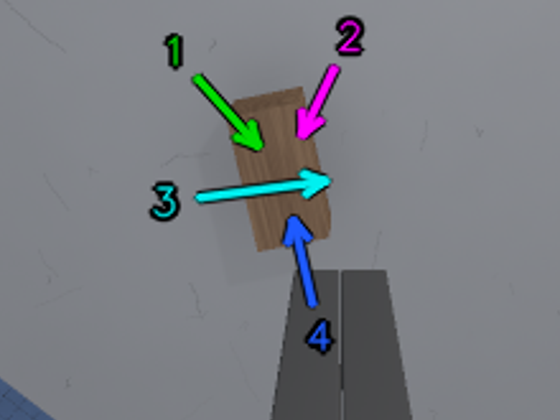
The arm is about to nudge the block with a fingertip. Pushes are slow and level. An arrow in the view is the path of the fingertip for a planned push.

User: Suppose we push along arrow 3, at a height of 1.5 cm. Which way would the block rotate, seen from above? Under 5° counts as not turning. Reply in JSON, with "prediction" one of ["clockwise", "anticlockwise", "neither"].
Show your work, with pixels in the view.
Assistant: The push goes from (199, 197) to (324, 181).
In the view, it goes mostly right.
The center of mass is at (280, 166). Projected to the push's height, it's at (279, 172).
The push's line passes below the center of mass.
Pushing right, below the center of mass, turns it counterclockwise.
Answer: {"prediction": "anticlockwise"}
